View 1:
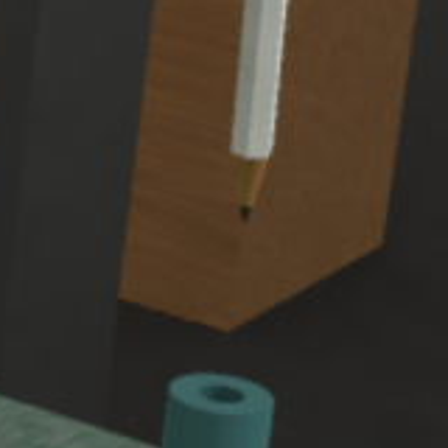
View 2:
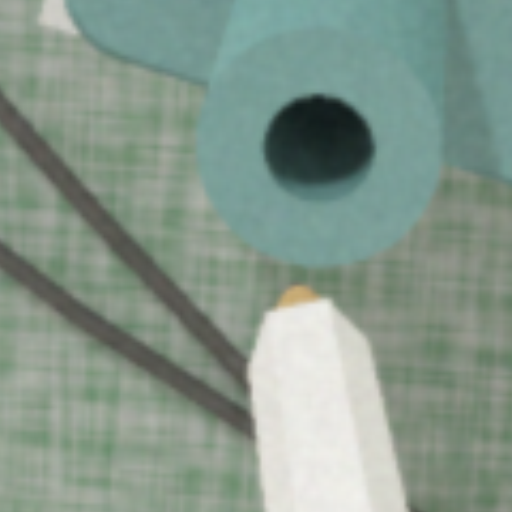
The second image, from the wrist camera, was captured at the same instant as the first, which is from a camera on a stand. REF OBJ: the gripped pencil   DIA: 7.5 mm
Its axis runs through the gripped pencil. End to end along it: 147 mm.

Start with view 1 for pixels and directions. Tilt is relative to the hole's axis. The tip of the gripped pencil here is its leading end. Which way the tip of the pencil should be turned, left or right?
It should be turned to the left.
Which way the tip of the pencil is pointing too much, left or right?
It points too much to the right.
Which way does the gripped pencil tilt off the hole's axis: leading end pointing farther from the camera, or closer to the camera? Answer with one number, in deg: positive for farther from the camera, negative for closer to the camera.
+6
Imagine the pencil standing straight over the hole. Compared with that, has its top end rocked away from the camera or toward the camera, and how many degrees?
Toward the camera, 6 degrees.
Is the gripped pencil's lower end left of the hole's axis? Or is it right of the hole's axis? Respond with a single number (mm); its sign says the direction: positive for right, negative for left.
0.0
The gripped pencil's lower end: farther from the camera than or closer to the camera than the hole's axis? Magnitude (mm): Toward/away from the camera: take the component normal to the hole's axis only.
0.0 mm
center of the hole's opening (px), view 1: x=221, y=394
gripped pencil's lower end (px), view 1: x=244, y=221
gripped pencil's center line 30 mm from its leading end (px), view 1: x=259, y=63
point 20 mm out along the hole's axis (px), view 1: x=235, y=289
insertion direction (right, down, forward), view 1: [-0.09, 0.96, 0.26]
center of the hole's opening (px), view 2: x=319, y=149
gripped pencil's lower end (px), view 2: x=296, y=286
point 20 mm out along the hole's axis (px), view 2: x=305, y=227
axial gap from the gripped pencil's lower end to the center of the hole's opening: 32.8 mm
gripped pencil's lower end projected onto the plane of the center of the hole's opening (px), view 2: x=319, y=149
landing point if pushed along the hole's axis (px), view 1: x=221, y=394
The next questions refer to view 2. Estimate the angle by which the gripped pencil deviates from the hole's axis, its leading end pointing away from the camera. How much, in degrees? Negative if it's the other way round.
+1
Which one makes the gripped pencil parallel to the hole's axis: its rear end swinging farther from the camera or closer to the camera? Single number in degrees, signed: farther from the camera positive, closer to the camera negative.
+1
